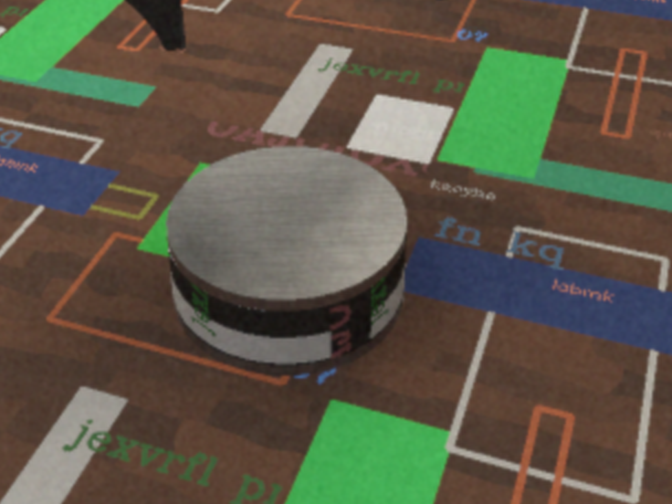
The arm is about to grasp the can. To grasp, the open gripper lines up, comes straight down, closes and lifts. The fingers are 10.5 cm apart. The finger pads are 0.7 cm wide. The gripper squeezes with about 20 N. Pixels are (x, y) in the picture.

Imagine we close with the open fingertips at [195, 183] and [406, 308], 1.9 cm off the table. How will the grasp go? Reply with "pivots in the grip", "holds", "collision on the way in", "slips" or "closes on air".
holds
